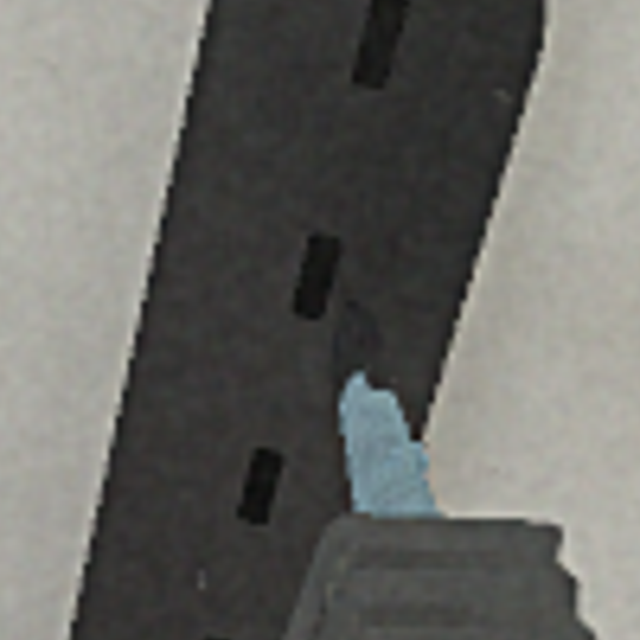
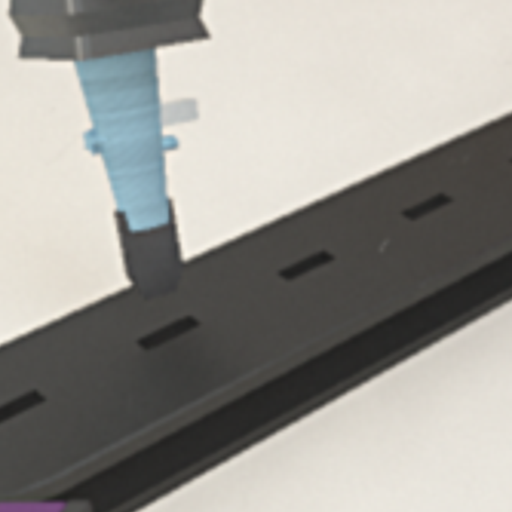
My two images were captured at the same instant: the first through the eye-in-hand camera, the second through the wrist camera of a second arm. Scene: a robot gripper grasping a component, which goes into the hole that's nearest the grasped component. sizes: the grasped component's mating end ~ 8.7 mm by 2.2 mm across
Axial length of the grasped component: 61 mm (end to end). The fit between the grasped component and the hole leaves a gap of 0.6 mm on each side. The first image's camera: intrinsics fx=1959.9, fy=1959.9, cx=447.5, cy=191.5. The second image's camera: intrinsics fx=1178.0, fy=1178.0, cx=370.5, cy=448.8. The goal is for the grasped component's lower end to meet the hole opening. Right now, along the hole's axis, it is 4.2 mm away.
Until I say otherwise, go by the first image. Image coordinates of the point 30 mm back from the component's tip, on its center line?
(405, 555)

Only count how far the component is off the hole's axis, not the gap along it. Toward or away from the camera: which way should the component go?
Toward the camera

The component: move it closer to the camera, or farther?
Closer

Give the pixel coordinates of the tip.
(345, 320)

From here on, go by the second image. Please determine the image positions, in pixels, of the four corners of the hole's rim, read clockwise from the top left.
(134, 341), (189, 314), (202, 324), (146, 351)

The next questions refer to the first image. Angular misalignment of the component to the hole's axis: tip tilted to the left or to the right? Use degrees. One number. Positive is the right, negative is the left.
-16

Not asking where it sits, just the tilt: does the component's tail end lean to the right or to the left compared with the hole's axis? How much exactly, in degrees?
Right, 16°

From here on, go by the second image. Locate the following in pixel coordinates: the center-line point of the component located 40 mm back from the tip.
(106, 10)

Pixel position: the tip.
(159, 294)

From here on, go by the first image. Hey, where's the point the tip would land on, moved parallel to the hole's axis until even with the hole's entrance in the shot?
(348, 298)

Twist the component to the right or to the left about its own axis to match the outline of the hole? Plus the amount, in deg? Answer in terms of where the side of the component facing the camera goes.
Left, 1°

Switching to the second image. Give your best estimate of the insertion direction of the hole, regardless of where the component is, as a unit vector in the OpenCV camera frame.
[0.02, 0.73, 0.68]

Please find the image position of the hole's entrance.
(168, 332)

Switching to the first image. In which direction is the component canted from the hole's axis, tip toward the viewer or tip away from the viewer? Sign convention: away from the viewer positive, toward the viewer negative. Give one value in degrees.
-10

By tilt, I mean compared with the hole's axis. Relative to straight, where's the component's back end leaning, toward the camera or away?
It's leaning away from the camera.

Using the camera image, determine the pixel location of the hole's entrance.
(316, 277)

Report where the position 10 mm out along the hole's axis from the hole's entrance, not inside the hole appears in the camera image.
(306, 330)

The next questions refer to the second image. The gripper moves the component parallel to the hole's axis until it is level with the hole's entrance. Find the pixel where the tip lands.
(163, 317)

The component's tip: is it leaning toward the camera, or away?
toward
